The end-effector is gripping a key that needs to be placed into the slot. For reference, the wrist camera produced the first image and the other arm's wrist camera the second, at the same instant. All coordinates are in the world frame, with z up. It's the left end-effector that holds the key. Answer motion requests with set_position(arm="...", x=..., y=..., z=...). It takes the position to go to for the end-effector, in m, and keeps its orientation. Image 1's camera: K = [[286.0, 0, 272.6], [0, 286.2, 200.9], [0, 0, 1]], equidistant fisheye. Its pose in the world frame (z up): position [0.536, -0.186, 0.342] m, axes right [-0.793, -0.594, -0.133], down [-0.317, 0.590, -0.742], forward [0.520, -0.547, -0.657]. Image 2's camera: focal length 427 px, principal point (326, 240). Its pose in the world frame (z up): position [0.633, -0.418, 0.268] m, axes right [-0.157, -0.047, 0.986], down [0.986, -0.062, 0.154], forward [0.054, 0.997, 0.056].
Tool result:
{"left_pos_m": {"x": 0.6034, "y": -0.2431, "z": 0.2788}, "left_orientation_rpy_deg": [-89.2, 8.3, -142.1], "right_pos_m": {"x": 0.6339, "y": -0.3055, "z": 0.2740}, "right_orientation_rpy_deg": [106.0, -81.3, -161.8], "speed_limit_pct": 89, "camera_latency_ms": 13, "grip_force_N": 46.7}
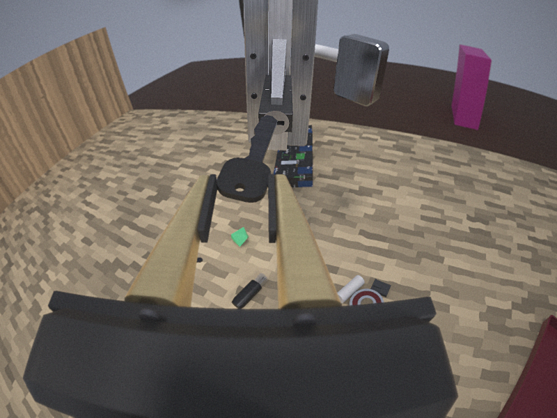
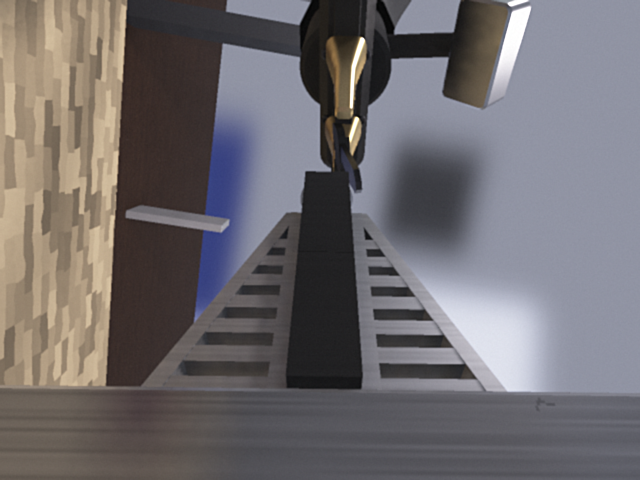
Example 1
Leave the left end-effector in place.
set_position(arm="left", x=0.6034, y=-0.2431, z=0.2788)
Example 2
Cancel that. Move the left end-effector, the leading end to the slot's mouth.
set_position(arm="left", x=0.6098, y=-0.2545, z=0.2691)
